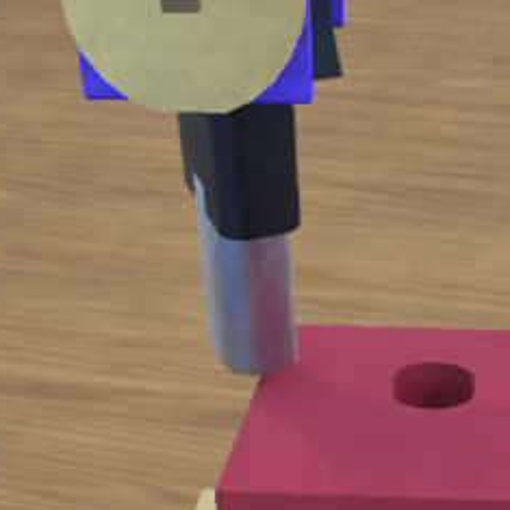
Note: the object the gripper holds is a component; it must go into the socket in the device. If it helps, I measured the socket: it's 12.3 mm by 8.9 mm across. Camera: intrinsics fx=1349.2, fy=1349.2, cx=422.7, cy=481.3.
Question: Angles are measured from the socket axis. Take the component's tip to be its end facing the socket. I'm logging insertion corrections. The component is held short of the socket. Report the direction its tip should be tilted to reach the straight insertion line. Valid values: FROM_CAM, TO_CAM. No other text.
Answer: TO_CAM
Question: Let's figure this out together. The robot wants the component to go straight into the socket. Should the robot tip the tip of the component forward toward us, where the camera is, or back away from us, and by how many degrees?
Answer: Forward toward us, 9 degrees.
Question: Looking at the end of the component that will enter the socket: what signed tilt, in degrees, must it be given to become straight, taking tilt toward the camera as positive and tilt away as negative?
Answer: 9°
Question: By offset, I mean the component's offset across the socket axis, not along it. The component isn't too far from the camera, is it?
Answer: Yes, it is.
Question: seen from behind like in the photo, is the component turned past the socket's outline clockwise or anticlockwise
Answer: anticlockwise
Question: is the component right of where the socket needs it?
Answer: no
